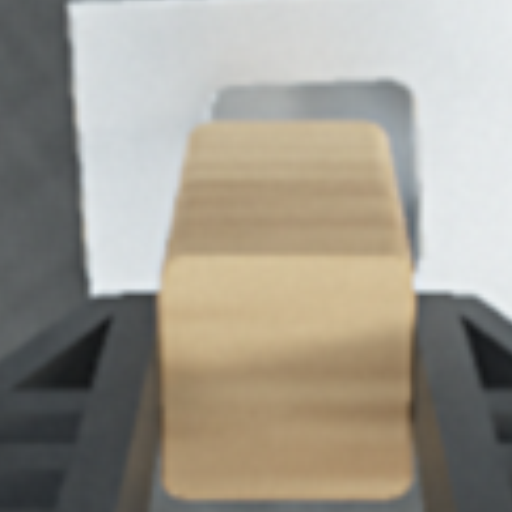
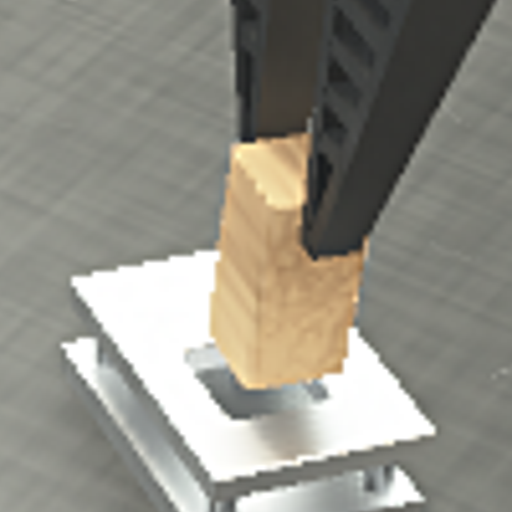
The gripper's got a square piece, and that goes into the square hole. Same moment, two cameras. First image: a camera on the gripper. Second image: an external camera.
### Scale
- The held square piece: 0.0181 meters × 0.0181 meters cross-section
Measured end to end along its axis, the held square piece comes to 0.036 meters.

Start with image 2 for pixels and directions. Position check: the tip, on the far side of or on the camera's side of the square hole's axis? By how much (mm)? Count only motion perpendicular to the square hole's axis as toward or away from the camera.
camera's side, 1.9 mm
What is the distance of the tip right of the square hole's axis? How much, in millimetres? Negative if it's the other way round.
2.3
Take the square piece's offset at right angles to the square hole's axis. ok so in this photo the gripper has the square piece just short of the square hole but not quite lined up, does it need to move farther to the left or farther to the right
farther to the left
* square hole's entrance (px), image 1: (316, 185)
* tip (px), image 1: (286, 219)
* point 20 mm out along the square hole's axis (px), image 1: (319, 255)
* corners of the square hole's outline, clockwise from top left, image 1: (207, 90), (414, 79), (422, 278), (219, 288)
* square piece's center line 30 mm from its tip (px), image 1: (286, 345)
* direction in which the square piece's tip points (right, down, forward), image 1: [0.00, -0.17, 0.99]
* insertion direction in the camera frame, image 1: [0.00, -0.17, 0.99]
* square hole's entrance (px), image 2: (256, 374)
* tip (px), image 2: (274, 350)
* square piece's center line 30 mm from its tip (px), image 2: (299, 202)
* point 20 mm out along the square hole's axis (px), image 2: (272, 278)
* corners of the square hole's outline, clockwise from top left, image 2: (178, 350), (282, 329), (335, 398), (230, 421)
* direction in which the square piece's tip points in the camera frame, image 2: [-0.05, 0.78, 0.62]
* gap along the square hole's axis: 7.0 mm
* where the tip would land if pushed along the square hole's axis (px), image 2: (269, 383)
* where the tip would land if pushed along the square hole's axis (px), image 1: (286, 195)
